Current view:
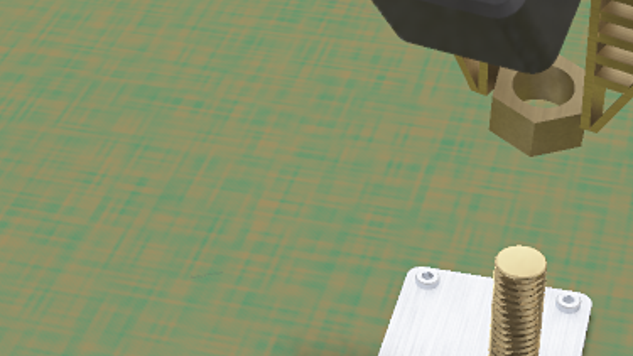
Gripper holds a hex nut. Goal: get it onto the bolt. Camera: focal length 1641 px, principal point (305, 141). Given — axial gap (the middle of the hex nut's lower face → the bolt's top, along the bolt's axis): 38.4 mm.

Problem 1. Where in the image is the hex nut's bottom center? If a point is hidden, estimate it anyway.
(538, 120)
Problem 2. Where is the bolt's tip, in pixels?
(521, 261)
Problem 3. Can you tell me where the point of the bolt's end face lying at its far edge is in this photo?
(522, 245)
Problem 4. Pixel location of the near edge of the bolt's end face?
(519, 277)
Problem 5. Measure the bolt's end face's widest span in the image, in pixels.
52 px
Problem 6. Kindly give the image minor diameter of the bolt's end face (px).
32 px
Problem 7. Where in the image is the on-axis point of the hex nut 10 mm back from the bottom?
(543, 86)
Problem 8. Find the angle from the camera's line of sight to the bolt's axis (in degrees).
51°
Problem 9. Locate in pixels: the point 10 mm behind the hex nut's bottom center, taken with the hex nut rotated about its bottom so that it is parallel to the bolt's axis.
(542, 80)
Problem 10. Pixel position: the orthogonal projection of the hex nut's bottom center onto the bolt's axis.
(532, 118)
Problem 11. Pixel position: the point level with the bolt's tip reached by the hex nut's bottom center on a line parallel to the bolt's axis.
(526, 263)
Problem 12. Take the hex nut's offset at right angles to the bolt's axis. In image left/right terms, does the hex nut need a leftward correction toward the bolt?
Yes
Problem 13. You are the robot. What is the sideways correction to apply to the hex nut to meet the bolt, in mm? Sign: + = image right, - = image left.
-1.3 mm
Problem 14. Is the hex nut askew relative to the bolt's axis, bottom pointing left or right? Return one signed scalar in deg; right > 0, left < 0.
-2
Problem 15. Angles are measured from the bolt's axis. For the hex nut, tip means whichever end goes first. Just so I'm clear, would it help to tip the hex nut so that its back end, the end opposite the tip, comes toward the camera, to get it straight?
No
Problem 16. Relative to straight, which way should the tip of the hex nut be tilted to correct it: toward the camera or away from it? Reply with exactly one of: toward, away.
toward
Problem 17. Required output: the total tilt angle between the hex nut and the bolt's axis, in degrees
11°
